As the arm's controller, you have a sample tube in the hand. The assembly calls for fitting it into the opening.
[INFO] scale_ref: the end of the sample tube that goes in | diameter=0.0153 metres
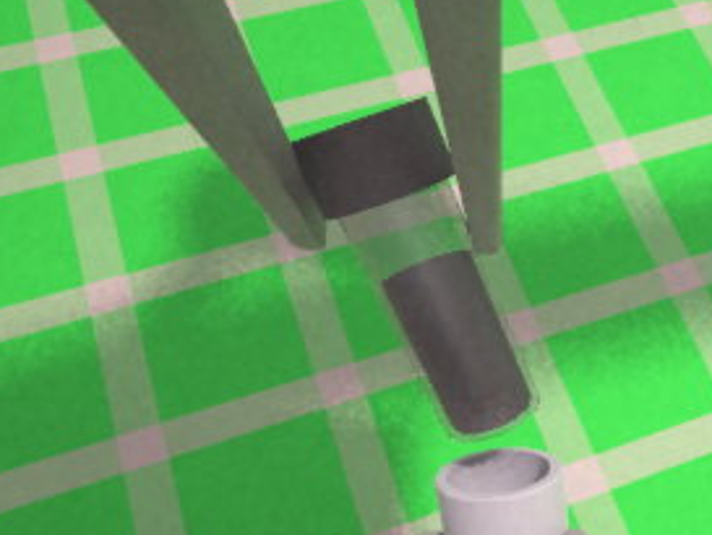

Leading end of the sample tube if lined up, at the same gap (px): (493, 427)
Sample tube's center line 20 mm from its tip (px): (439, 297)

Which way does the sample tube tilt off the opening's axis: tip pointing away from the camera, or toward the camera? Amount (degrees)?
1° away
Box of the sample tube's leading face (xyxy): [454, 397, 538, 442]
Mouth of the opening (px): (499, 470)
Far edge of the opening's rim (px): (496, 451)
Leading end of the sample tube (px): (496, 419)
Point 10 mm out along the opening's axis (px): (490, 410)

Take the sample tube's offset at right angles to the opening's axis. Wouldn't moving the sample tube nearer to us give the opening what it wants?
Yes

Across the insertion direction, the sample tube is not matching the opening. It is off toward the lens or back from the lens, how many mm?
Back from the lens, 3.2 mm.

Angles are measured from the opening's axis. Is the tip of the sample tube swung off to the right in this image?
Yes.

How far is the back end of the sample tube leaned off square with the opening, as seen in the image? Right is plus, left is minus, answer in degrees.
-16°
